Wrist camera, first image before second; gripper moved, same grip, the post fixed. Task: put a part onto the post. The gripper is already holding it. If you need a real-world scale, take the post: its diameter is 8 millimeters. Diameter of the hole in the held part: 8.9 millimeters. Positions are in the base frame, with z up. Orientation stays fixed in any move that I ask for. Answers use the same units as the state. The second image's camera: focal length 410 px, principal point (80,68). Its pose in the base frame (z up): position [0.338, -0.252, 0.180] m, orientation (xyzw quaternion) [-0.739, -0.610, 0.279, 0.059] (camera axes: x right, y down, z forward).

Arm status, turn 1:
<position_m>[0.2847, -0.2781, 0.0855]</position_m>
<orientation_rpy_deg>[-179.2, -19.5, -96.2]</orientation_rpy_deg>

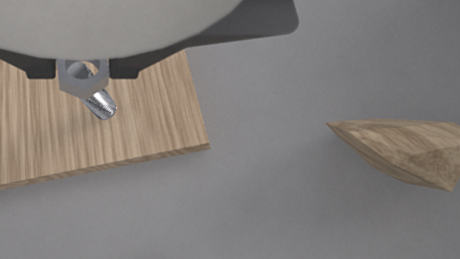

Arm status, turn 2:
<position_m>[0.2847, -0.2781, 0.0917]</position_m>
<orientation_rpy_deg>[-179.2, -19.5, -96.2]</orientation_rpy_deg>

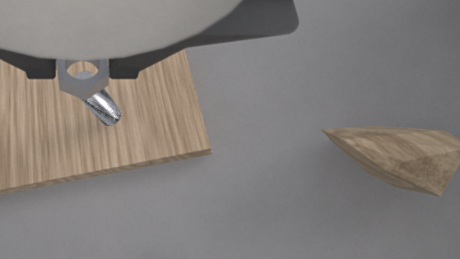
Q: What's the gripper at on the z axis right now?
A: 0.0917

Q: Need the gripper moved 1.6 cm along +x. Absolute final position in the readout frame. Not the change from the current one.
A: [0.3007, -0.2781, 0.0917]

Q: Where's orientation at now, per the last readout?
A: [-179.2, -19.5, -96.2]
